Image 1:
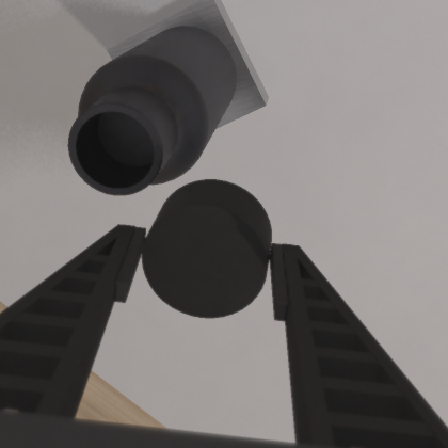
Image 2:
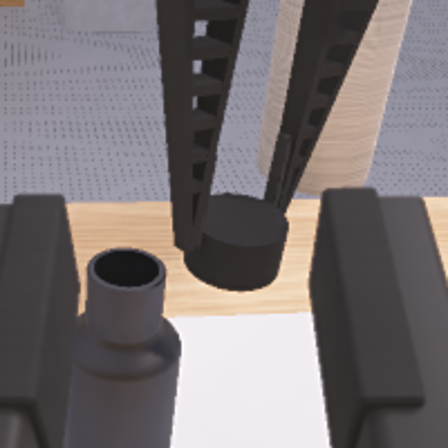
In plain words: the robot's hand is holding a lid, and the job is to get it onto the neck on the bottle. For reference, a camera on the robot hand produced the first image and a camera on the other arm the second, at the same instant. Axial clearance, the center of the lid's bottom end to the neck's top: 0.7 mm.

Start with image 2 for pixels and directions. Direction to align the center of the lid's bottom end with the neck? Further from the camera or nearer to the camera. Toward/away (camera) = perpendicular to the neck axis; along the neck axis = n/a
Nearer
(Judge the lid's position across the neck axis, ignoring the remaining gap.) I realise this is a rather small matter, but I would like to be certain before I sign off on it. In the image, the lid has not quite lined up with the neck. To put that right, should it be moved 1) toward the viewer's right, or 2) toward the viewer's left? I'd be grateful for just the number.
2
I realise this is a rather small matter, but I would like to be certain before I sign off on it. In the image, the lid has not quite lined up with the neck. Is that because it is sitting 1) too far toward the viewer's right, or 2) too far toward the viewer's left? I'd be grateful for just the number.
1
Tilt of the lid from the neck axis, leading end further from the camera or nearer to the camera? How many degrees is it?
Further, 1°
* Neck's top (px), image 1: [114, 150]
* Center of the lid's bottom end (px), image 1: [214, 233]
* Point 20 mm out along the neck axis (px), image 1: [87, 178]
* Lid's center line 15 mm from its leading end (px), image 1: [204, 262]
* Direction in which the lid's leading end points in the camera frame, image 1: [0.12, -0.37, 0.92]
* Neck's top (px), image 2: [126, 268]
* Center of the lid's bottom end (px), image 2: [230, 263]
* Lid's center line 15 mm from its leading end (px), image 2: [239, 219]
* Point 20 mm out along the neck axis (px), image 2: [130, 207]
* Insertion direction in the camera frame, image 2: [-0.06, 0.82, 0.56]
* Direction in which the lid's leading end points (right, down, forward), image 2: [-0.09, 0.81, 0.58]
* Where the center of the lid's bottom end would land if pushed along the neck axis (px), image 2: [230, 265]
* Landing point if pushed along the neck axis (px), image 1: [214, 231]
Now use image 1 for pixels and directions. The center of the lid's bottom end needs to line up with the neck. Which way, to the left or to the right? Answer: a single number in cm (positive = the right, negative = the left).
-2.35
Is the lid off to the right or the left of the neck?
It's off to the right.
